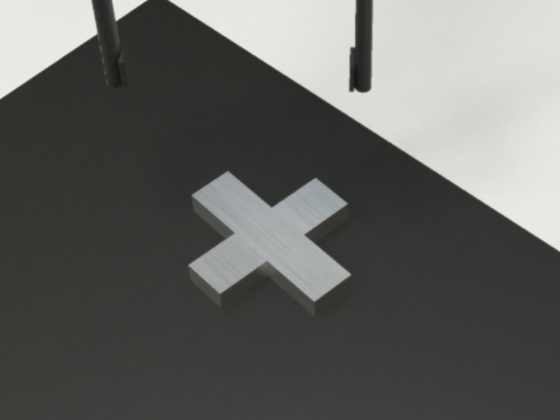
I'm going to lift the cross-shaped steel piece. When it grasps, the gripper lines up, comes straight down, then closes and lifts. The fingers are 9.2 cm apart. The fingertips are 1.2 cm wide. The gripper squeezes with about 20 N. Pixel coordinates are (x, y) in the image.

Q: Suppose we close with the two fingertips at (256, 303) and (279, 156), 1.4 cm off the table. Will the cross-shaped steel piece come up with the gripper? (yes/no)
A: no
